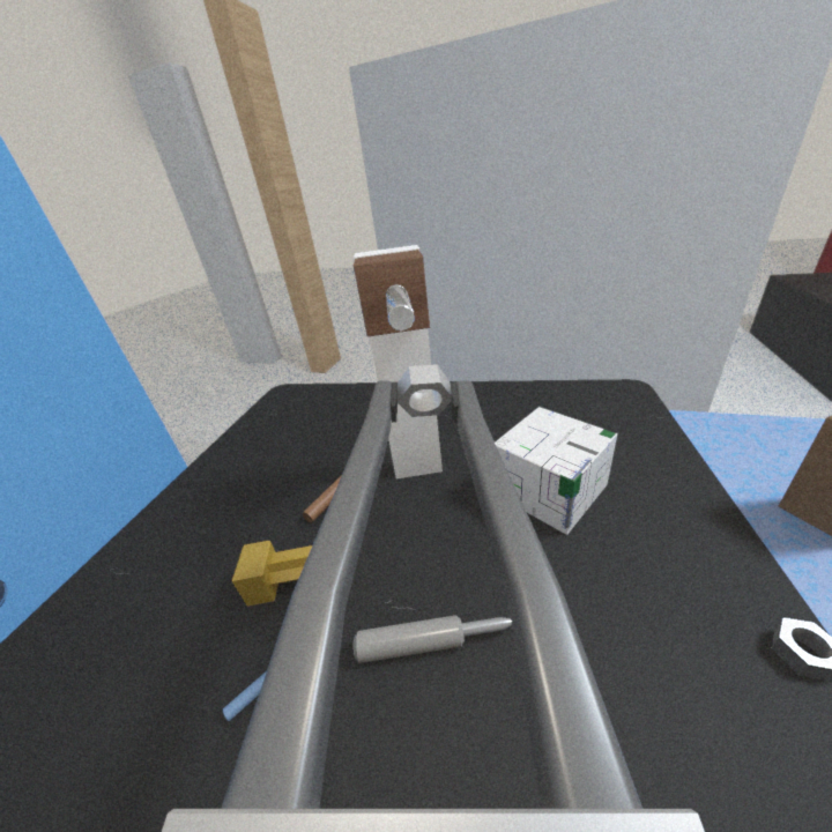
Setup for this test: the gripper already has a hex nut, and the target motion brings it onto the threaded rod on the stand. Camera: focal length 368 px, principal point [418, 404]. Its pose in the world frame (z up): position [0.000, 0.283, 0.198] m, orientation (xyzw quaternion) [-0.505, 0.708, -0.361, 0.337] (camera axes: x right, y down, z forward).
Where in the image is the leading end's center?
[422, 382]
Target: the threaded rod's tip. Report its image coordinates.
[401, 318]
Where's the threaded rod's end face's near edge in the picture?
[398, 305]
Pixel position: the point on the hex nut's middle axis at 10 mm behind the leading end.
[425, 400]
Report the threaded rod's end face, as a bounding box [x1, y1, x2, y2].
[388, 305, 414, 330]
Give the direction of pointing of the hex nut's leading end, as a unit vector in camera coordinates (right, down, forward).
[-0.10, -0.75, 0.66]
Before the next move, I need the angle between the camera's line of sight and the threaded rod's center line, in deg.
17
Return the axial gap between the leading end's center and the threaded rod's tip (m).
0.0252
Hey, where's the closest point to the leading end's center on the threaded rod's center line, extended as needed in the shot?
[405, 338]
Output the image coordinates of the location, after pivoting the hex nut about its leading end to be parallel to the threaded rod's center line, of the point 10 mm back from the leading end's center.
[425, 393]
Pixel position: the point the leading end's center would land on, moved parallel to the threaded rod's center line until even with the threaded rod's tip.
[416, 358]
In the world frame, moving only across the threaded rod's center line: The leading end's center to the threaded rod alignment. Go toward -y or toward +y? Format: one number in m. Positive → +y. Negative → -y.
0.0045
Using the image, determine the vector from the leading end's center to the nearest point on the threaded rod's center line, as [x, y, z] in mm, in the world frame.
[0.8, 4.5, 19.9]
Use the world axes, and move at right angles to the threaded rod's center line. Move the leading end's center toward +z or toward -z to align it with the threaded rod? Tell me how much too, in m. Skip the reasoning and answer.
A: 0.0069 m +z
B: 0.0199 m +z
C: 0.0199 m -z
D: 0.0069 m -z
B
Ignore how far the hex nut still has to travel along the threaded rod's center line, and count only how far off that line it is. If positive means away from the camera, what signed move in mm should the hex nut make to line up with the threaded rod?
-20.2 mm
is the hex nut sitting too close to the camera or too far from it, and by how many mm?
too far from the camera, 20.2 mm
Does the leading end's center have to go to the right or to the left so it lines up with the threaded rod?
left
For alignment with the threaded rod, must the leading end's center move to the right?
no
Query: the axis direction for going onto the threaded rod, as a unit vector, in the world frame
[0.99, -0.16, 0.00]
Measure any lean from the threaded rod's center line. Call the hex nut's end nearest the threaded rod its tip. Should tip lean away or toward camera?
away
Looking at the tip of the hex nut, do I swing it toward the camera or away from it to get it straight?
Away
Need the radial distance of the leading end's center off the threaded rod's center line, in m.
0.0204
